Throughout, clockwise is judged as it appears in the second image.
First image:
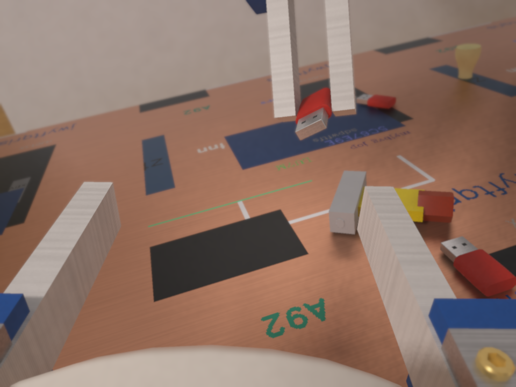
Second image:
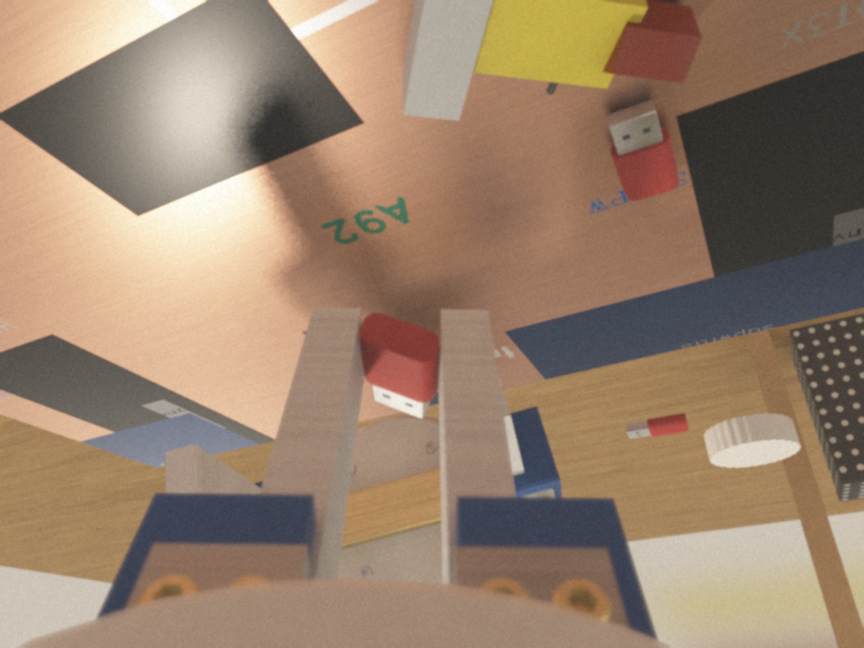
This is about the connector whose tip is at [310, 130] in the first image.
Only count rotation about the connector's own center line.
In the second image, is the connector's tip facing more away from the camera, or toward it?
away
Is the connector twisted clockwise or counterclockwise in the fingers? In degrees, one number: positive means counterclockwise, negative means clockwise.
-21
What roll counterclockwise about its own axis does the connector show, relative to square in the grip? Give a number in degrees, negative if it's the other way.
-21
